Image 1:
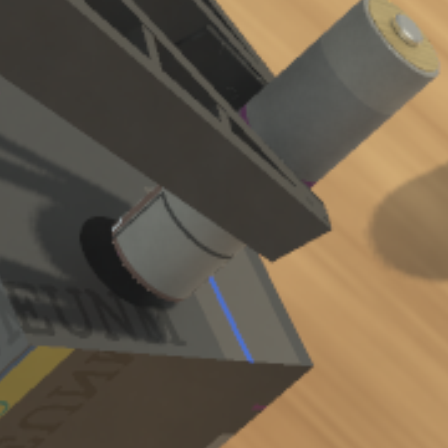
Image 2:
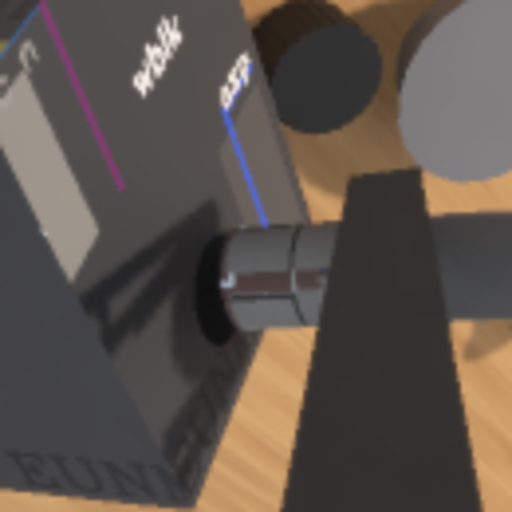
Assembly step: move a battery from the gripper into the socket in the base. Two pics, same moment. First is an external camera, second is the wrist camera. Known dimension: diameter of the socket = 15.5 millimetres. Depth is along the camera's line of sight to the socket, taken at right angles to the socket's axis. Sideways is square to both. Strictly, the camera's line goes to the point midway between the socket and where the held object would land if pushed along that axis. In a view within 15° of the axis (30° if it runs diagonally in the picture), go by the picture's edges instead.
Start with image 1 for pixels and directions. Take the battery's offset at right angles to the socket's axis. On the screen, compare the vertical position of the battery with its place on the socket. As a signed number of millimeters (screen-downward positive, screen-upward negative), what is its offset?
+2.3 mm

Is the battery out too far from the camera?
Yes

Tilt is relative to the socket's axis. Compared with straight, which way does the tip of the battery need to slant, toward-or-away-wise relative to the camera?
Away from the camera

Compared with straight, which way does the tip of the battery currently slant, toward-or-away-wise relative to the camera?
Toward the camera
